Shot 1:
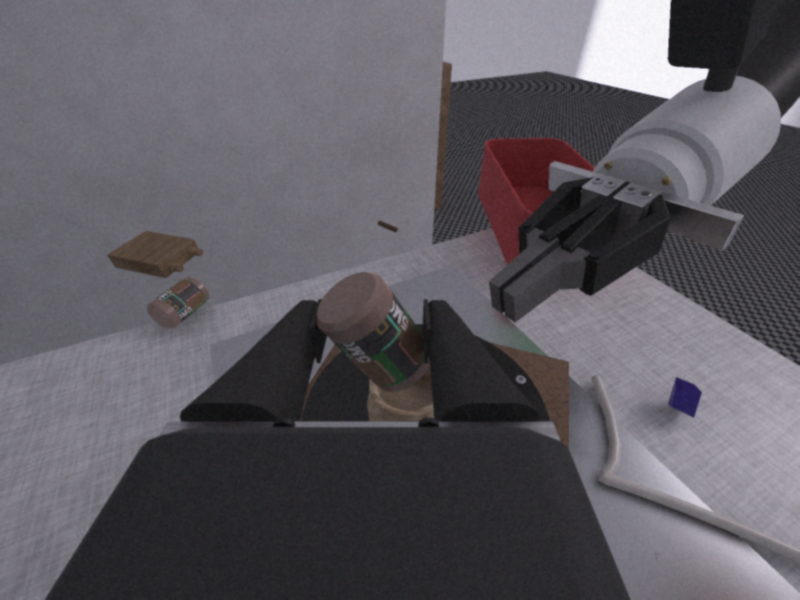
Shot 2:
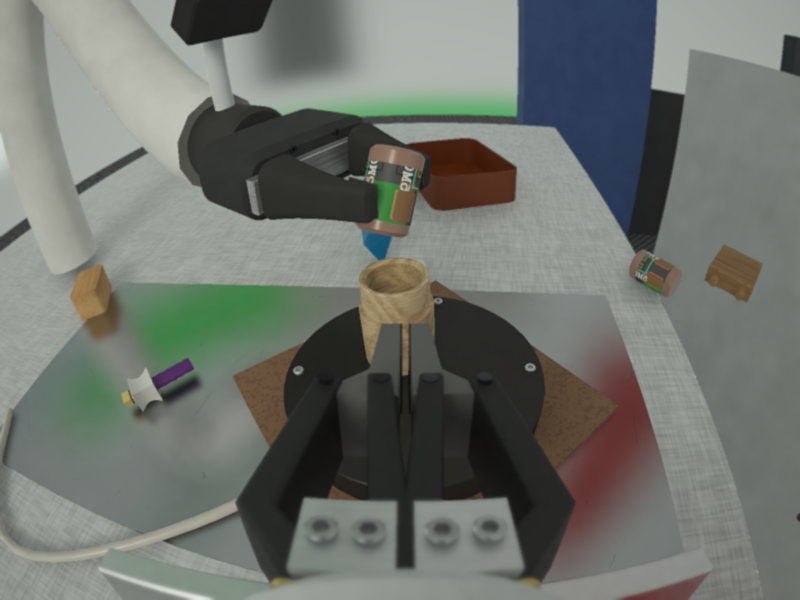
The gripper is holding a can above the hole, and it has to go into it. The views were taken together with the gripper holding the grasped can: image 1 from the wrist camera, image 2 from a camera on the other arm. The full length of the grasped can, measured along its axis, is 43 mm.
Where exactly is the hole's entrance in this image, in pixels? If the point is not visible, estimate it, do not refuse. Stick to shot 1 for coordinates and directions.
(408, 380)
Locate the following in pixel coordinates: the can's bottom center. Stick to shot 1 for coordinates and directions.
(403, 364)
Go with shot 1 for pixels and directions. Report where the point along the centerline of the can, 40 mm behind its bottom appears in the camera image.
(350, 302)
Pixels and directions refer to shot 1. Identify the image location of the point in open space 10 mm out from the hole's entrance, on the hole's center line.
(408, 367)
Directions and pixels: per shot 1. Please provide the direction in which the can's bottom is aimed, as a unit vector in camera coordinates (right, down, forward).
[0.47, 0.66, 0.59]
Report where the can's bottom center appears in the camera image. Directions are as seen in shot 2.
(380, 232)
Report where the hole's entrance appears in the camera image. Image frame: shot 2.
(393, 275)
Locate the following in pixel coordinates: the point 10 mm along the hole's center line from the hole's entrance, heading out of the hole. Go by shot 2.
(392, 258)
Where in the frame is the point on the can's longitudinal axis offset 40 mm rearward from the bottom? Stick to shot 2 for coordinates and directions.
(397, 155)
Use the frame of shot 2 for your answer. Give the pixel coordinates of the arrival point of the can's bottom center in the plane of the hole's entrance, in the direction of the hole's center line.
(384, 269)
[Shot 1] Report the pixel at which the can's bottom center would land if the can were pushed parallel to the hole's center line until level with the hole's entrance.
(403, 394)
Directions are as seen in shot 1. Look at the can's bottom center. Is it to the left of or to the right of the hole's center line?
Left
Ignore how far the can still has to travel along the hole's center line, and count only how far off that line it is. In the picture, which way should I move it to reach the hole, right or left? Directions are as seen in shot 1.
right
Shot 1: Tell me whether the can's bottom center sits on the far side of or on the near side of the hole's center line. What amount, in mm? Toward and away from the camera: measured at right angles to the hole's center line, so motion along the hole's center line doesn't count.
Near side, 7.8 mm
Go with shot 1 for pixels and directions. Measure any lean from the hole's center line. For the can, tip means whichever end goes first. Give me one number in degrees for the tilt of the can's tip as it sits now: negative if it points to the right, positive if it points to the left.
-28°
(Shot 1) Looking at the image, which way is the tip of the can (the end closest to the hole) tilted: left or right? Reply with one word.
right
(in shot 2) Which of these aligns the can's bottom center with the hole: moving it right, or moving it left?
Right
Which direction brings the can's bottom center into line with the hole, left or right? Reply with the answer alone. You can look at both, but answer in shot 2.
Right
